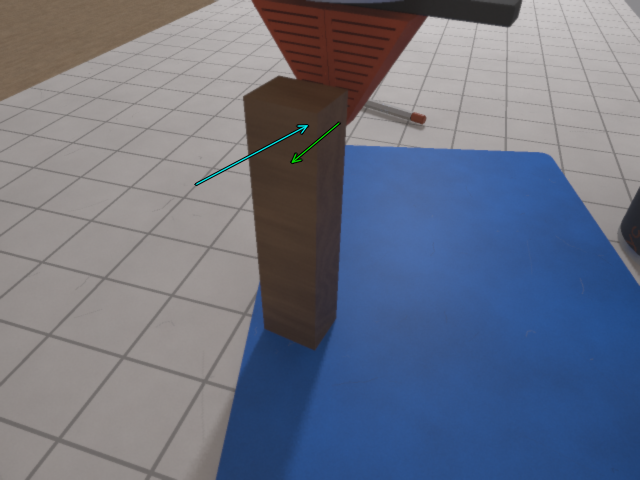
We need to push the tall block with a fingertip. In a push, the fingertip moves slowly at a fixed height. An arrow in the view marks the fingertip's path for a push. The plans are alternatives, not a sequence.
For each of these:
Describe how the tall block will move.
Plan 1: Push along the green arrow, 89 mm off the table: It starts to tip over.
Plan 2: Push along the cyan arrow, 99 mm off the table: It starts to tip over.
